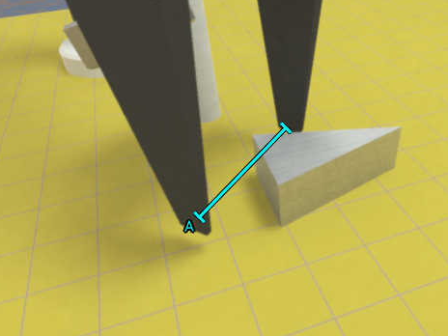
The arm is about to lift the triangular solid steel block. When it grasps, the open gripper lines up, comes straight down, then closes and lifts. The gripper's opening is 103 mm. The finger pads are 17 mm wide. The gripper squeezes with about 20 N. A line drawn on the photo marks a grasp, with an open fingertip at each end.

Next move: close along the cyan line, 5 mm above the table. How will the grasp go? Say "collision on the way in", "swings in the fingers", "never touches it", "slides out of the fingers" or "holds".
slides out of the fingers
